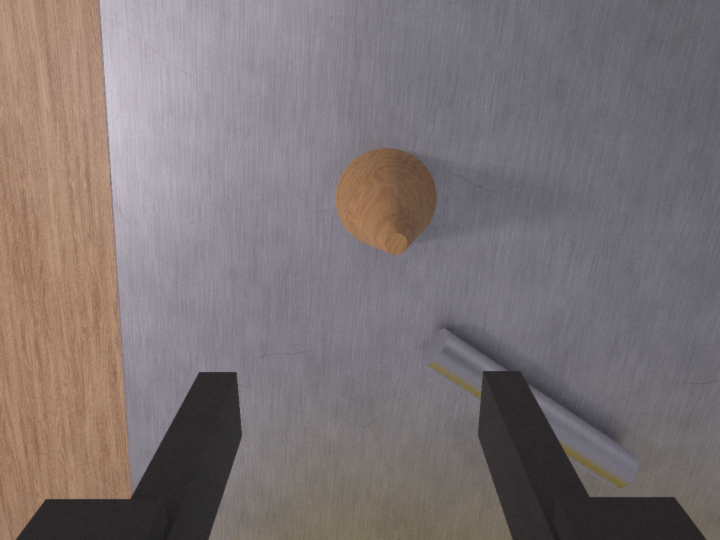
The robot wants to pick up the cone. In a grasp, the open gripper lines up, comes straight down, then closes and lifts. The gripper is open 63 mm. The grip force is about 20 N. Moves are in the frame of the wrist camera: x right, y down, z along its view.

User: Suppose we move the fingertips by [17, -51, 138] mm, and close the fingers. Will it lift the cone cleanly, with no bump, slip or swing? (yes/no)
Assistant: yes

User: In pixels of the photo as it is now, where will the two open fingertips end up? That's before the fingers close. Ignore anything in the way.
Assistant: [331, 239] and [454, 238]

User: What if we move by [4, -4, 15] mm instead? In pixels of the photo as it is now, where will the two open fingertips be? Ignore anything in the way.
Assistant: [266, 374] and [483, 373]

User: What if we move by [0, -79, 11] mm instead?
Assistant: [248, 114] and [470, 114]

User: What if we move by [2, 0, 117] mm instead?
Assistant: [298, 343] and [430, 342]

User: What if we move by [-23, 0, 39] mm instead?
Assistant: [197, 374] and [386, 373]

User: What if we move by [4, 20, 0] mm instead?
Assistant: [254, 479] and [492, 478]

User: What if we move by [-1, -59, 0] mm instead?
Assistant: [237, 179] and [476, 179]

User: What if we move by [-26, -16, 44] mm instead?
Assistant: [192, 324] and [375, 323]

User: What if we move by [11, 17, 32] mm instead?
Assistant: [295, 431] and [491, 431]
